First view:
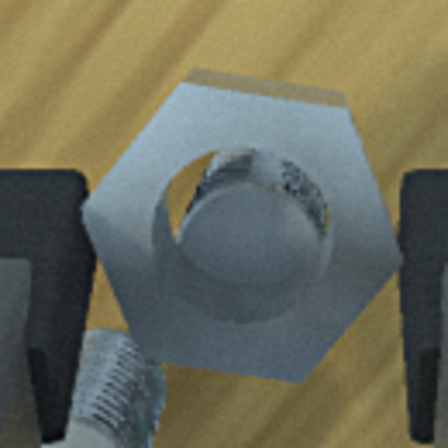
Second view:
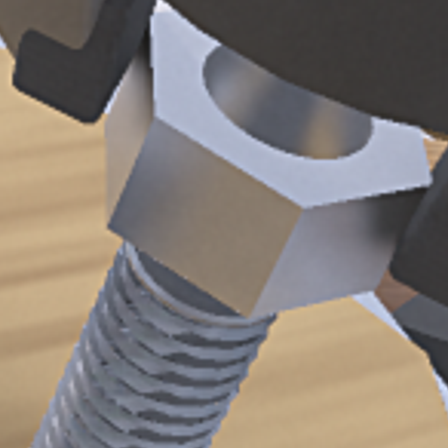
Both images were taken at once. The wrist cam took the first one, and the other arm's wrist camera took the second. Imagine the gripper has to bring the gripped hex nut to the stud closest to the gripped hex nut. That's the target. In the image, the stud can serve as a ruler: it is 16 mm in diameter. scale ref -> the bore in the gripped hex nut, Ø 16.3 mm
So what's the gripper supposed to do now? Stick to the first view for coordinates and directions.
Shift the gripped hex nut 5.8 mm down in the image. Then slide it straight on.
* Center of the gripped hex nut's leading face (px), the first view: (249, 206)
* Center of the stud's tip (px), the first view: (249, 258)
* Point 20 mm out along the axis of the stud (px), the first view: (239, 311)
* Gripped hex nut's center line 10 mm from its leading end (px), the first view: (244, 227)
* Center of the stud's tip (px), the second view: (209, 257)
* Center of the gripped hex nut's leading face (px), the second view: (236, 207)
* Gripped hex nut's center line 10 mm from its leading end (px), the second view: (274, 126)
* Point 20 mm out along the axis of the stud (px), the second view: (288, 92)
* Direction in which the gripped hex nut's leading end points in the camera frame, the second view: [-0.32, 0.79, 0.52]
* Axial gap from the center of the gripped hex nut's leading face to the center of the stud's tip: 2.1 mm
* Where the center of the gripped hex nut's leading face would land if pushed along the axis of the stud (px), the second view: (228, 223)
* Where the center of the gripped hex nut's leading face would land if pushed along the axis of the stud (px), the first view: (250, 202)
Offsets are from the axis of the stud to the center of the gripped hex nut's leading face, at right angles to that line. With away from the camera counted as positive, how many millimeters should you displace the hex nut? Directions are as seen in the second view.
-5.8 mm
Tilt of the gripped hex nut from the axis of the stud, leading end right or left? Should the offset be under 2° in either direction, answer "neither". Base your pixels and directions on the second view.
neither
